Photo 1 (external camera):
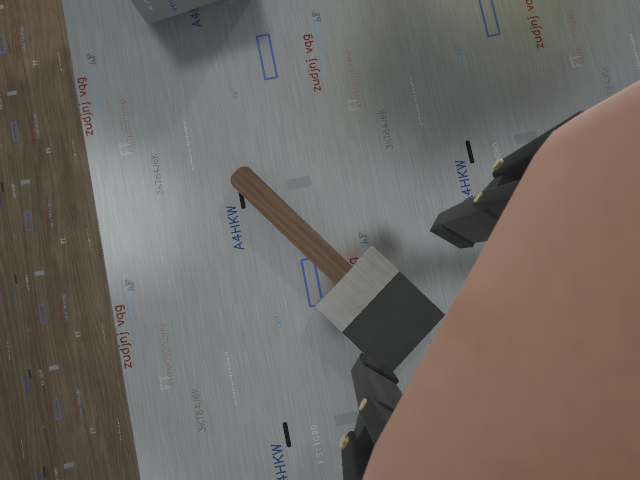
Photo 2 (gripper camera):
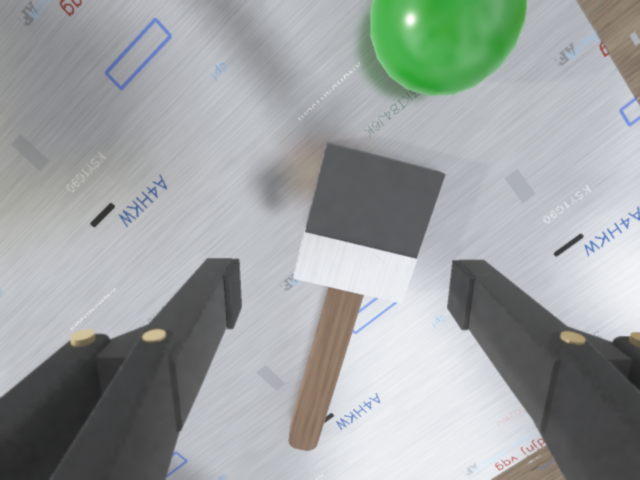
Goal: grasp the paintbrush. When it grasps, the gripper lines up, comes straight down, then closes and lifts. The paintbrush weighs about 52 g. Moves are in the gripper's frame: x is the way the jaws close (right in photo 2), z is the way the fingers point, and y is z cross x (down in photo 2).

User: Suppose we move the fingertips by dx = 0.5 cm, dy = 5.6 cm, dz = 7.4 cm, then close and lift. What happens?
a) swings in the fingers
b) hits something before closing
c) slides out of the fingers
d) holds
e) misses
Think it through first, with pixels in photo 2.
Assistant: Open fingertips: (277, 321) and (406, 322)
Their height above the table: 0.2 cm
Way in: clear.
The fingers overlap it by 1.0 cm from their tips.
Width at the pads: 2.1 cm
Once gripped, the pads press on it head-on.
Weight: about 52 g
Center of mass: (349, 280), 2.8 cm horizontally from the middle of where it's gripped
The pads can hold that.
Answer: d

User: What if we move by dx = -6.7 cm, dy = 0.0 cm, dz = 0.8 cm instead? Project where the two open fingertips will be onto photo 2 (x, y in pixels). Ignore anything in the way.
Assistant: (66, 273) and (264, 274)

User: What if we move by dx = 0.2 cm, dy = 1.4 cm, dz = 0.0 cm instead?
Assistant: (249, 317) and (451, 318)
